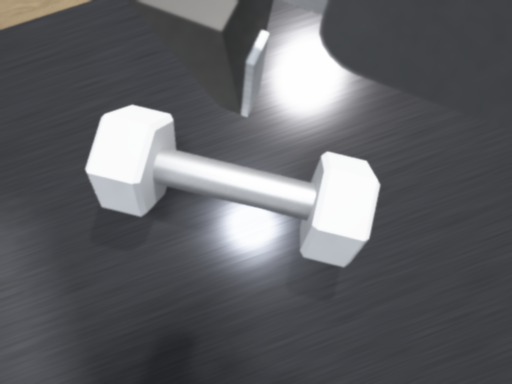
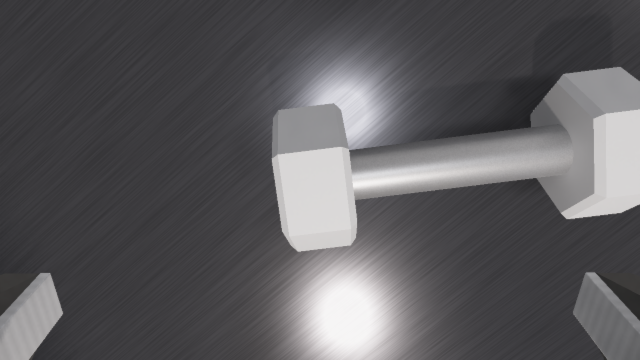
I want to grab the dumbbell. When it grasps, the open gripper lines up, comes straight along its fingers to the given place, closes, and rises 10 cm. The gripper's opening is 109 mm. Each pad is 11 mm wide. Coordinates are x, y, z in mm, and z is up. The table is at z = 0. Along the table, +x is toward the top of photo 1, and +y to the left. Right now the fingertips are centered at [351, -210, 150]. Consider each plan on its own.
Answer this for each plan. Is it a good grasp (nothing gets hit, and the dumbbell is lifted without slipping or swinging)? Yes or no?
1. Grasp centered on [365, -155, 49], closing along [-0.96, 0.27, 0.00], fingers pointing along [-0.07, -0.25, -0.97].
No
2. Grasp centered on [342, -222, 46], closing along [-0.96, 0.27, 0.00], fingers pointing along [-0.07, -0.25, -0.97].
No
